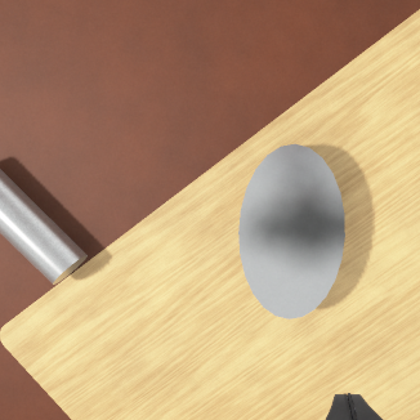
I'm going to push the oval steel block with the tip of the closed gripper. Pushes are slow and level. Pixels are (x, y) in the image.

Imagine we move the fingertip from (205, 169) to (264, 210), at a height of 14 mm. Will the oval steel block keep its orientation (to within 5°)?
Yes
